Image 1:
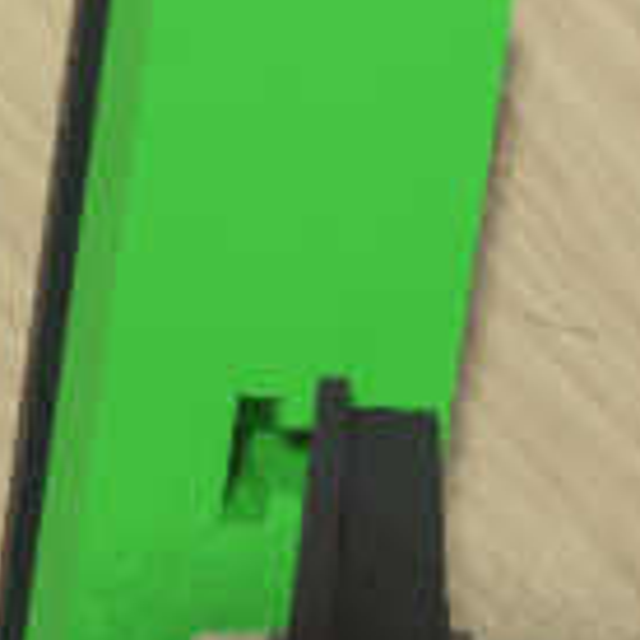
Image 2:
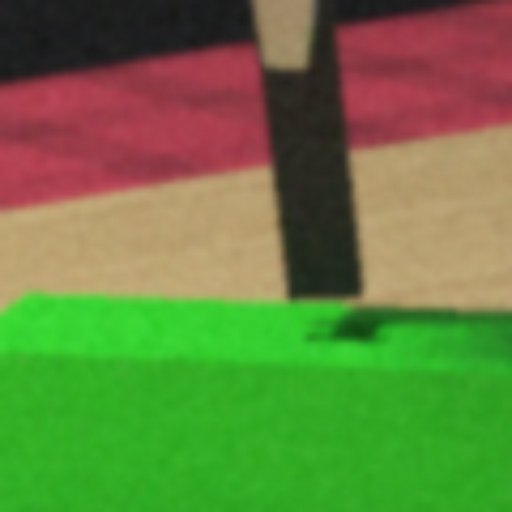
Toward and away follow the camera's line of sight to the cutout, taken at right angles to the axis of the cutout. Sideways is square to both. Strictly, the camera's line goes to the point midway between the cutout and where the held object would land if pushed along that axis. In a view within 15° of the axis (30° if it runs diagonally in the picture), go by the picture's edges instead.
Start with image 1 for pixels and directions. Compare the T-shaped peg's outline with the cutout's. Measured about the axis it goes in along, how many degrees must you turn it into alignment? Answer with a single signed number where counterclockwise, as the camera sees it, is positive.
-9 degrees
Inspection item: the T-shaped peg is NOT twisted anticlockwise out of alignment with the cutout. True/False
False
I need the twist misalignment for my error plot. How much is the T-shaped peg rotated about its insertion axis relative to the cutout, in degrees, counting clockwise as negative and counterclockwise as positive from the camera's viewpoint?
9°
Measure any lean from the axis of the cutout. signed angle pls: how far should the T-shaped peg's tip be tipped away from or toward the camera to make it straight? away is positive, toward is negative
-9°
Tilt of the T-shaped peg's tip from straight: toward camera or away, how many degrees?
Away, 9°
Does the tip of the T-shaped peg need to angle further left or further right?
Further left
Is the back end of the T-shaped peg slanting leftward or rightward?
It slants leftward.
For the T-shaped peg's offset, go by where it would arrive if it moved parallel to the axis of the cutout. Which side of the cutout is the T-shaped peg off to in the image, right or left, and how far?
Right, 6.6 mm
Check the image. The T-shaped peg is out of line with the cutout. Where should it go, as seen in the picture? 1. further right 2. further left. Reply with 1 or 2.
2
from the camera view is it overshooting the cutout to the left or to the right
to the right
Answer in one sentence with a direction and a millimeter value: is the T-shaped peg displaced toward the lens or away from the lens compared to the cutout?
It is displaced 1.0 mm toward the lens.
